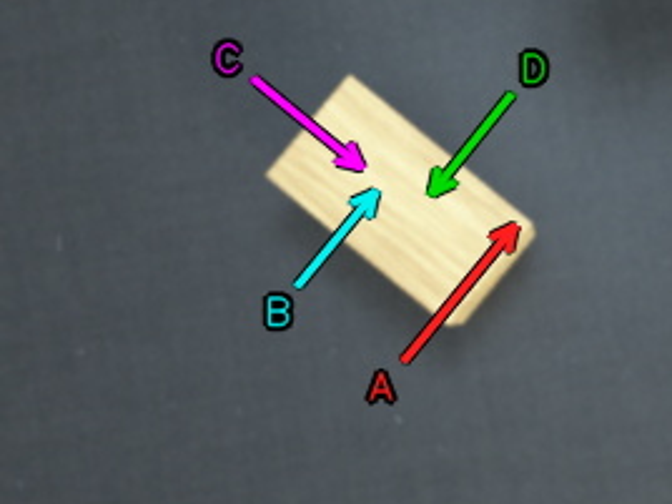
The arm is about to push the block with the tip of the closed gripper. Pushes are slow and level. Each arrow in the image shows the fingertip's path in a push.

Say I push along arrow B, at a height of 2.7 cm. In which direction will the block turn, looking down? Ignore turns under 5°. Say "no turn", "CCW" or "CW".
CW
